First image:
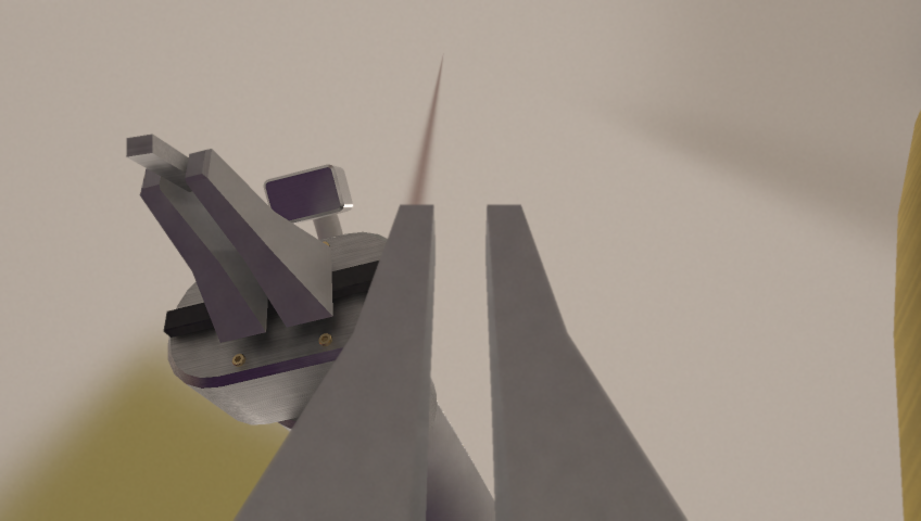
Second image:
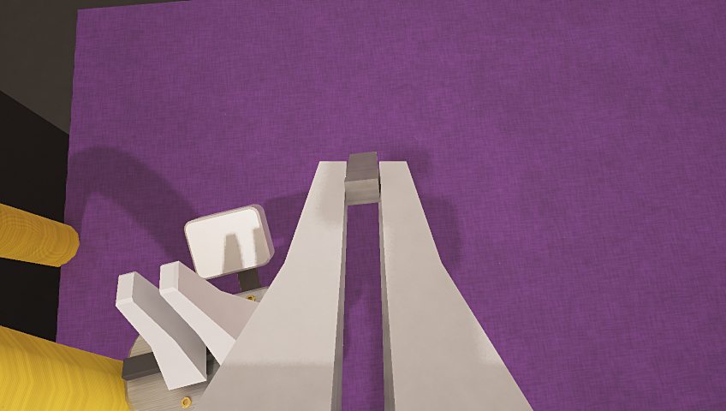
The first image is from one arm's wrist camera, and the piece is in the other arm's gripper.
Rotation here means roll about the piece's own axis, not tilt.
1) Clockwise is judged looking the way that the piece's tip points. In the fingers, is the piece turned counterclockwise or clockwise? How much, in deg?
6° counterclockwise

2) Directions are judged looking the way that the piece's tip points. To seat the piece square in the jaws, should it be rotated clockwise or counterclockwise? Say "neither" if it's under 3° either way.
Clockwise
